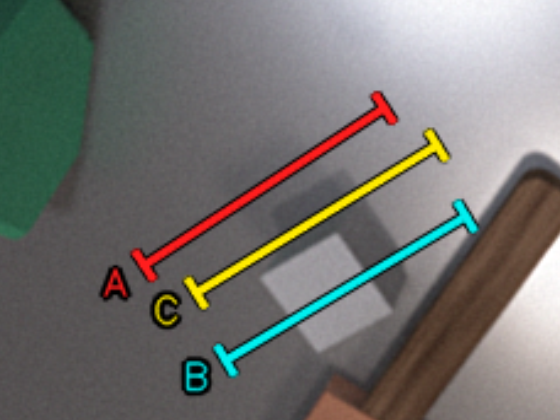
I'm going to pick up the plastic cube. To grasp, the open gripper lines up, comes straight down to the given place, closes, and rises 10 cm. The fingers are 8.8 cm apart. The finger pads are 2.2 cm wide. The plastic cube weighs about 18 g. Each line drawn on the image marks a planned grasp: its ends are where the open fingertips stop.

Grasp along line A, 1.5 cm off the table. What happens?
The fingers miss it, and close on air.
